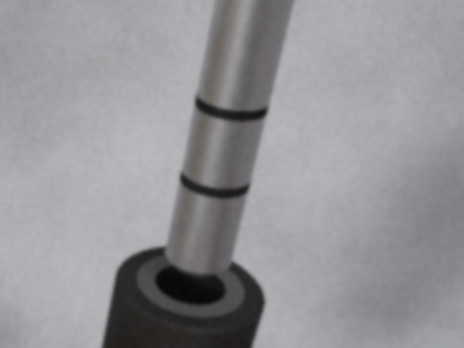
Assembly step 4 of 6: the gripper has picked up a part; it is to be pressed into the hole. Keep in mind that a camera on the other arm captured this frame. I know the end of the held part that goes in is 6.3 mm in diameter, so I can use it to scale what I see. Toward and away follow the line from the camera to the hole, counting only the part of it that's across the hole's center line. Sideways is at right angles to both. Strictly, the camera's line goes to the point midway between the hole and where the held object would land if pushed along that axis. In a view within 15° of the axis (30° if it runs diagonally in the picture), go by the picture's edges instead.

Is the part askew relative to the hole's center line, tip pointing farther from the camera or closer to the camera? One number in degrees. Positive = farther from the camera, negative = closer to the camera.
-3
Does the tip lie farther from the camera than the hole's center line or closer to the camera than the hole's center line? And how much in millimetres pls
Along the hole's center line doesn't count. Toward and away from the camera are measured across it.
Closer, 1.3 mm
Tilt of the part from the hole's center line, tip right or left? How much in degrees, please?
Right, 1 degree
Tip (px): [196, 265]
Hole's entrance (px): [190, 284]
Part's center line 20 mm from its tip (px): [239, 69]
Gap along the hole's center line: 3.3 mm
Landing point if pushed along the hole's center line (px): [189, 292]
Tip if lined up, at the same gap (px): [196, 257]
